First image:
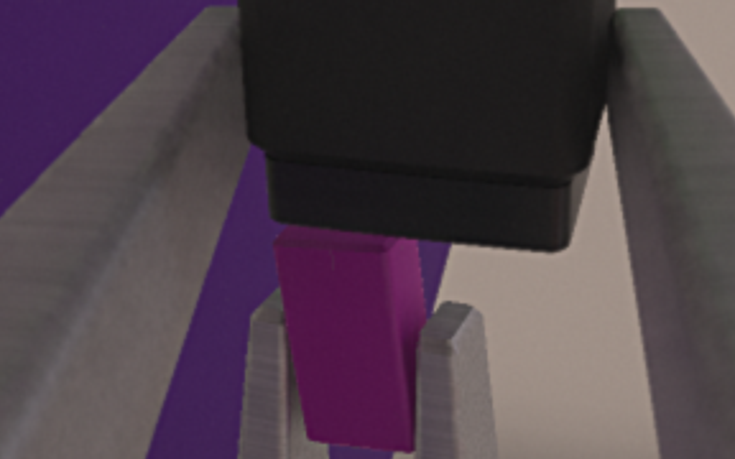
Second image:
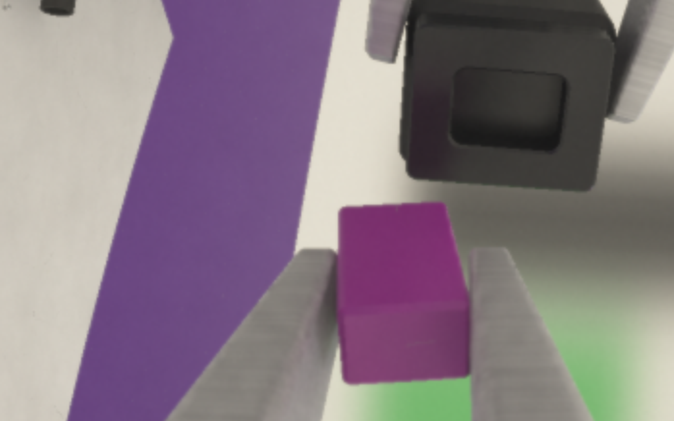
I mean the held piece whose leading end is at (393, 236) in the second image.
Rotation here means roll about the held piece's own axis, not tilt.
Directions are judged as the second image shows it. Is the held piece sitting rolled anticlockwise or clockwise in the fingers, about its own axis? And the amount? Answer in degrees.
0 degrees
